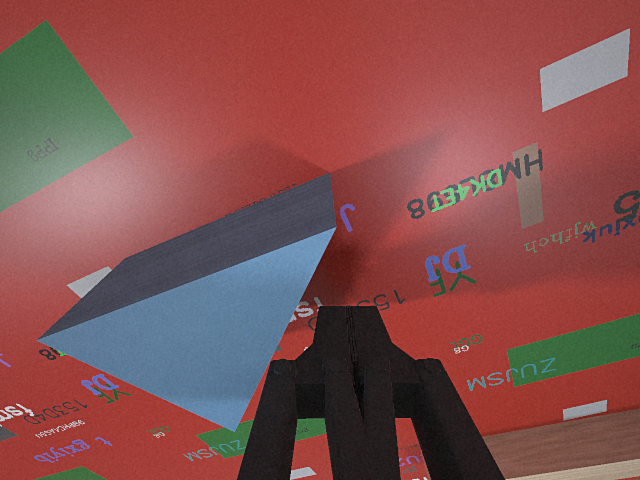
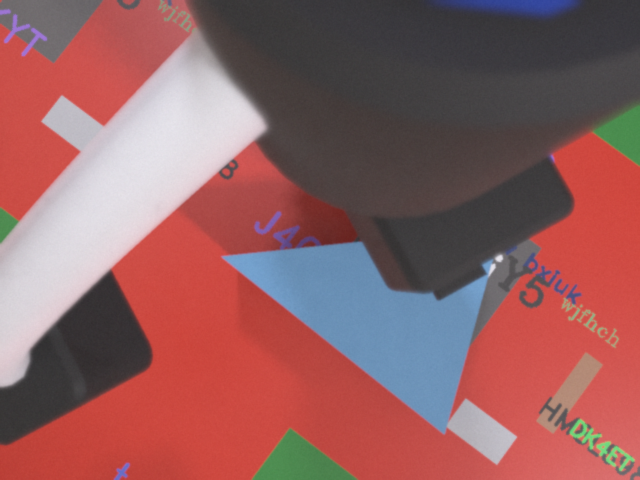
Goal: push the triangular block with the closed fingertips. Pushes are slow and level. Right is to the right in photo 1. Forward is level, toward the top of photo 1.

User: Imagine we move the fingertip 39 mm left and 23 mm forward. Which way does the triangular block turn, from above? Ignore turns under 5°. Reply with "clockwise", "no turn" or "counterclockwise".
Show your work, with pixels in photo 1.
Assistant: The push goes from [347, 322] to [237, 274].
In photo 1, it goes mostly left.
The center of mass is at [218, 300]. Projected to the push's height, it's at [222, 291].
The push's line passes above the center of mass.
Pushing left, above the center of mass, turns it counterclockwise.
Answer: counterclockwise
